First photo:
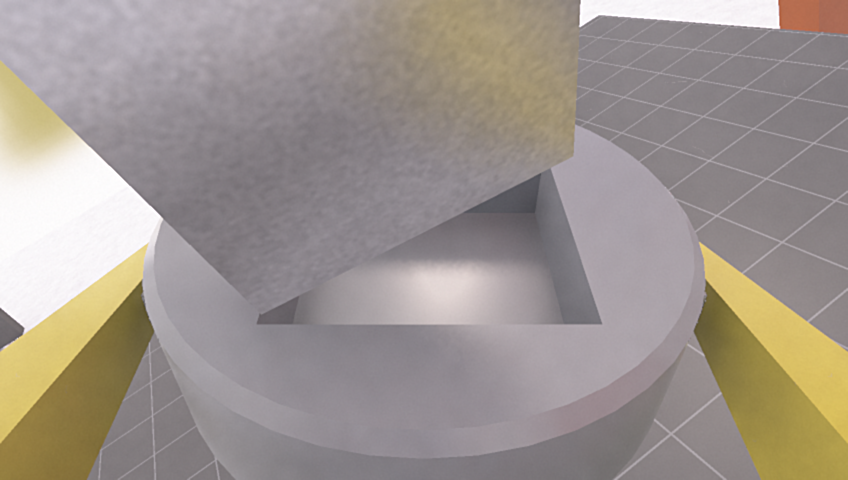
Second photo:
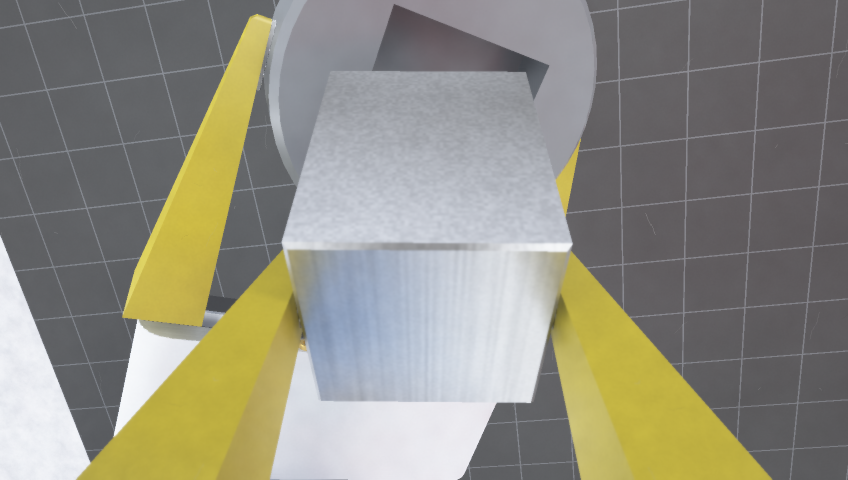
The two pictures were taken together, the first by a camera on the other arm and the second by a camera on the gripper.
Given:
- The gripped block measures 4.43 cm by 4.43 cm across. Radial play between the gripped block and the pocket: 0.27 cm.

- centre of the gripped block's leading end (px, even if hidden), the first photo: (360, 130)
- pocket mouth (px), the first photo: (428, 220)
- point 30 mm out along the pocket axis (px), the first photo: (429, 53)
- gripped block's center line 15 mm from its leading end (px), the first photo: (327, 49)
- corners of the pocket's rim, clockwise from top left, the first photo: (310, 150), (544, 150), (602, 324), (256, 324)
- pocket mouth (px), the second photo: (443, 122)
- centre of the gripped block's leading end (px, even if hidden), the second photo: (427, 151)
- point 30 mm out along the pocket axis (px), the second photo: (482, 159)
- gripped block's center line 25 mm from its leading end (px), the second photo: (427, 214)
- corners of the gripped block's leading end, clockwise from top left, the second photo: (334, 72), (521, 73), (503, 216), (351, 215)
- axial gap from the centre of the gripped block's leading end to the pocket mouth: 20.1 mm
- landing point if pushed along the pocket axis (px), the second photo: (406, 127)
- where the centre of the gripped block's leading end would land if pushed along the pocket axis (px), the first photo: (369, 236)
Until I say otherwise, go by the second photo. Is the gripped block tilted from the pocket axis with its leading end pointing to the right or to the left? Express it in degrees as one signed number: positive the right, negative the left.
16.9
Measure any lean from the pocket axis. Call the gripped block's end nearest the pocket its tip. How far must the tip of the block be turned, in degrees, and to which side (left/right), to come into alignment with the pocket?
16.9 degrees, left
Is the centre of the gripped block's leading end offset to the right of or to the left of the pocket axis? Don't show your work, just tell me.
left
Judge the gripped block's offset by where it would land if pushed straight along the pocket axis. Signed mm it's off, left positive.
11.1 mm
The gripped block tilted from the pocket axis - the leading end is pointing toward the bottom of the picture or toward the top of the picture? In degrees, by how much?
up, 12.8 degrees
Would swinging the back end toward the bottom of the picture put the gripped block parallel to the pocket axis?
no
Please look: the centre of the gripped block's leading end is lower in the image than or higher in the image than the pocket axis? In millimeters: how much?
lower, 0.4 mm
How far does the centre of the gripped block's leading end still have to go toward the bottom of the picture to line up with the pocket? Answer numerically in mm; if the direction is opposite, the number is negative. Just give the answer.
-0.4
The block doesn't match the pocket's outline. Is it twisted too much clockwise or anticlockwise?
anticlockwise
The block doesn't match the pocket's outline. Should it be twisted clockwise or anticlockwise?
clockwise
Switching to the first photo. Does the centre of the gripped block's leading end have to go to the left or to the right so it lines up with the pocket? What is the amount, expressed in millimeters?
right, 10.4 mm
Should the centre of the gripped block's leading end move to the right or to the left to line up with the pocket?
right
